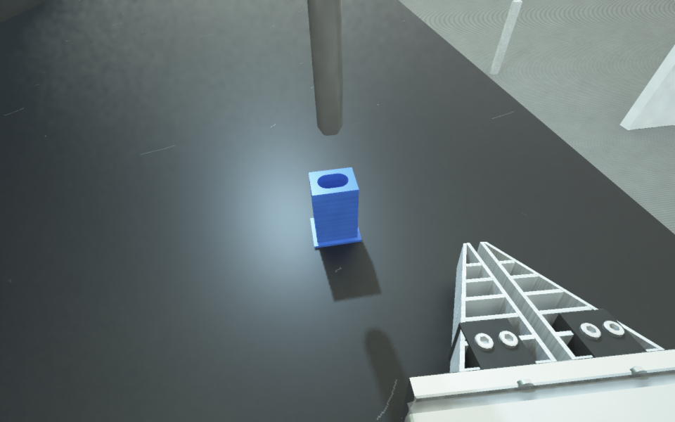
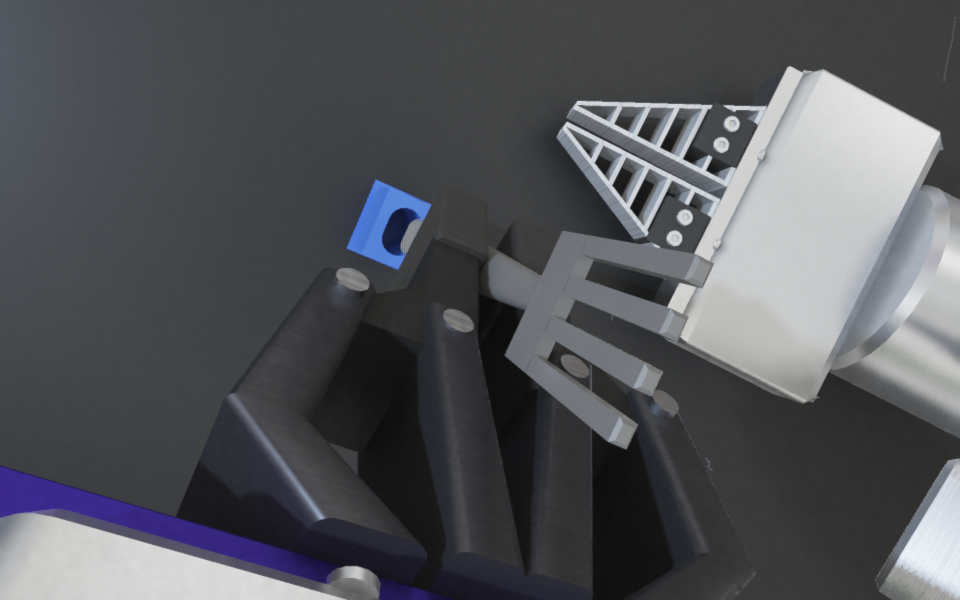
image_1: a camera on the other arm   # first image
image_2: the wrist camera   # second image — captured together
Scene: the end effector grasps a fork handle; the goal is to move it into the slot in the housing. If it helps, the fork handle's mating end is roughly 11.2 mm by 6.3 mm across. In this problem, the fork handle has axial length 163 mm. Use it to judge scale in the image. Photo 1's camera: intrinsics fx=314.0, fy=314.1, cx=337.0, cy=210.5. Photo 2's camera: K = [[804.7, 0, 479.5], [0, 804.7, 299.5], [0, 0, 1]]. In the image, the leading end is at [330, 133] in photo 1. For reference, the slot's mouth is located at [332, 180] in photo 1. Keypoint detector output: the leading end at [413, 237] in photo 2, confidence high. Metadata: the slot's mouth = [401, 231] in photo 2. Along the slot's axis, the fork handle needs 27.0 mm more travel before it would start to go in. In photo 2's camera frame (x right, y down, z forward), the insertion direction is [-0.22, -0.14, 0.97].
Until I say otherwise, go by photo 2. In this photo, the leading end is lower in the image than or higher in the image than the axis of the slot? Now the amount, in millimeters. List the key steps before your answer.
Leading end at [413, 237], slot at [401, 231]
Gap along the axis ≈ 27.0 mm
Pushed straight in, it lands at [401, 231]
Its miss has a component of 0.0 px up in the image
Scale that way ≈ 3.16 px/mm
Offset = 0.0 / 3.16 = 0.0 mm
Answer: 0.0 mm
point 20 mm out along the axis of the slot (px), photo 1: [331, 146]
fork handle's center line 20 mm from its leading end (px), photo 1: [328, 88]
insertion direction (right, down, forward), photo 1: [0.03, 0.70, 0.71]
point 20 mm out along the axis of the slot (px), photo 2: [410, 235]
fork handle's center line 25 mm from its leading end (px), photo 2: [426, 243]
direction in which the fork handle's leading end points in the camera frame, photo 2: [-0.22, -0.14, 0.97]
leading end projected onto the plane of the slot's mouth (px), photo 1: [332, 180]
